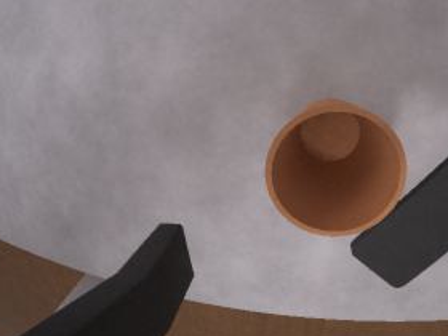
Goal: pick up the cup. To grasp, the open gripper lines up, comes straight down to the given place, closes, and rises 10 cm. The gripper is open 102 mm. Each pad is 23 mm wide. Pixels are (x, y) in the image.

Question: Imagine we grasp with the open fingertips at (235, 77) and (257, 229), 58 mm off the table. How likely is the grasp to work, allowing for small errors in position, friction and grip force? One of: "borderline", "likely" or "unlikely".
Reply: unlikely
